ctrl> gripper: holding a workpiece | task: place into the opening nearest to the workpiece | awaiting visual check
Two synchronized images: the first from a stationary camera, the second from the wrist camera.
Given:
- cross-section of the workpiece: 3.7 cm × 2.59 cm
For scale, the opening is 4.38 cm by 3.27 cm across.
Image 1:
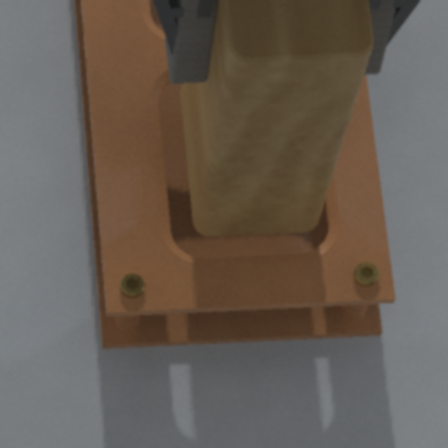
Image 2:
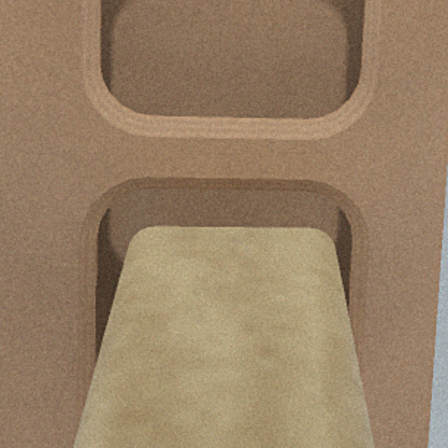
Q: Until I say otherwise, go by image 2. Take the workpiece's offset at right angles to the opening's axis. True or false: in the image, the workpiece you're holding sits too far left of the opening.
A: False
